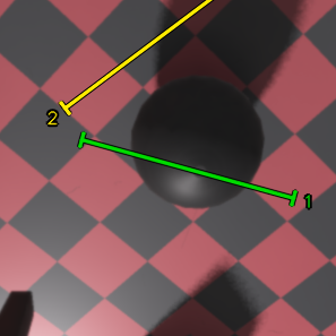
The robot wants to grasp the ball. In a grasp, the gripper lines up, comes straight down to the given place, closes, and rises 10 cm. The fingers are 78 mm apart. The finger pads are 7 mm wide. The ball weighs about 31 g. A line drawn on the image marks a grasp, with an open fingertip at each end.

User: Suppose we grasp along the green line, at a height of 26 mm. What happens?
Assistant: It's held firmly, and lifts cleanly.
